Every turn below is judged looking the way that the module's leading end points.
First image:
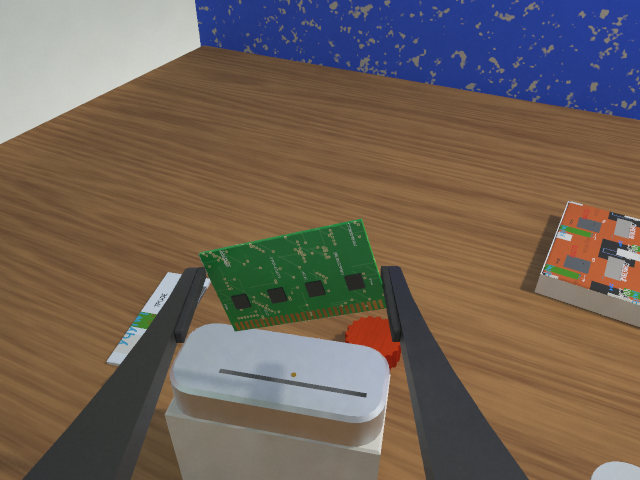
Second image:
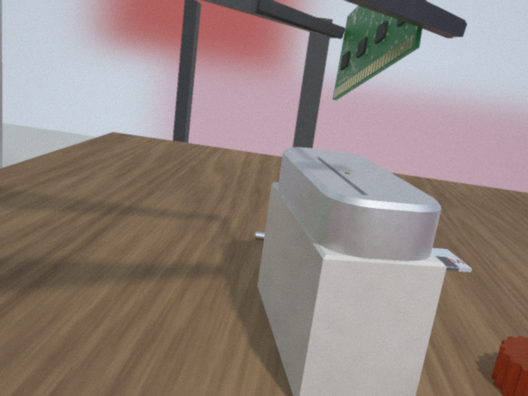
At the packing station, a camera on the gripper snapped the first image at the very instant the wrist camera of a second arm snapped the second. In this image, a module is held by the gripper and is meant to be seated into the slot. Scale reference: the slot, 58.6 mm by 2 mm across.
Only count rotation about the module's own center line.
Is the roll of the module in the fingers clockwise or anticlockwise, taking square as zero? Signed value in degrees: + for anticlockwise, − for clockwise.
-11
